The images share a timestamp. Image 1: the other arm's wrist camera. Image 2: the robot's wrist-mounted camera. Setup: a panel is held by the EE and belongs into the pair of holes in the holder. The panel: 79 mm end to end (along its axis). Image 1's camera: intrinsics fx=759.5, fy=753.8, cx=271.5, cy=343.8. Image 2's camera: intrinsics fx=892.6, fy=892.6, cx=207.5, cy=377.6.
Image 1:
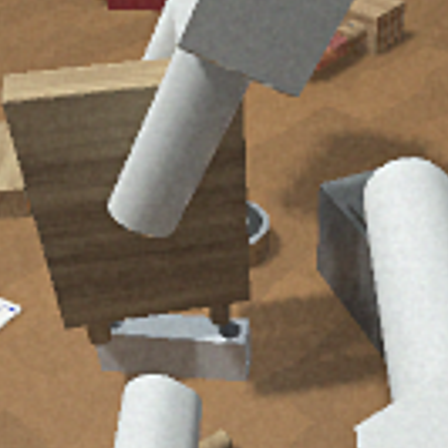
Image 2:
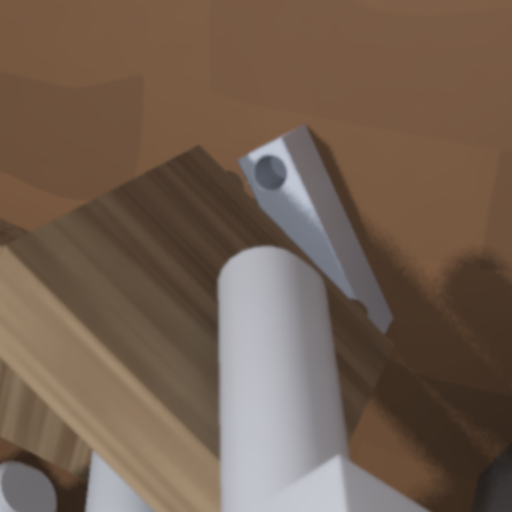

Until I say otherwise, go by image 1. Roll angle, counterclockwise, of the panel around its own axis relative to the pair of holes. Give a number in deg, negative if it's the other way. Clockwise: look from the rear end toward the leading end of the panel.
20

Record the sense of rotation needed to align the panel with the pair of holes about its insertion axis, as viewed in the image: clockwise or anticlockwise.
clockwise

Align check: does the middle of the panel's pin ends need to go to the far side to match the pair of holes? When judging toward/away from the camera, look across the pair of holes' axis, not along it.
yes

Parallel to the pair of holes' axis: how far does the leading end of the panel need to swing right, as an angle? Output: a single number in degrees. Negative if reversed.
1

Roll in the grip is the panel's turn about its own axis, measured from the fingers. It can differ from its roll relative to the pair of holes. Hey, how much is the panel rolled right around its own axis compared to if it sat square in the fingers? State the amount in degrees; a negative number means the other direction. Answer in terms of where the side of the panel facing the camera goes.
4

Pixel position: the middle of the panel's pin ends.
(161, 329)

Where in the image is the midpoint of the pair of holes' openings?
(171, 325)

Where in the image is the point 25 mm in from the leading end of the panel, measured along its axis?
(151, 264)

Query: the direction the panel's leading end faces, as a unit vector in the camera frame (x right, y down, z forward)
[0.01, 0.71, 0.71]

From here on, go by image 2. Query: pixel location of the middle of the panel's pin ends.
(291, 249)

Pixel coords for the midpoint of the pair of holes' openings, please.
(307, 254)

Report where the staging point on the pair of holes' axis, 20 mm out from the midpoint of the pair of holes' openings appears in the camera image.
(278, 285)

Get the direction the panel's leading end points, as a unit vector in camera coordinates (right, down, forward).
[0.35, -0.40, 0.85]

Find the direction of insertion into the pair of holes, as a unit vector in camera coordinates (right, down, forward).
[0.36, -0.40, 0.84]

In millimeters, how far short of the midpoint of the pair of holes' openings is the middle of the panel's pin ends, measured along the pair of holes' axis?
0 mm

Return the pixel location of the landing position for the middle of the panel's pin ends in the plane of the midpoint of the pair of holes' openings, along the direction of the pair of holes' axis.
(291, 249)

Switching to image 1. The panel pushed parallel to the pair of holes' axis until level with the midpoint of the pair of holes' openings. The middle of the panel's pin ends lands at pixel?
(161, 330)
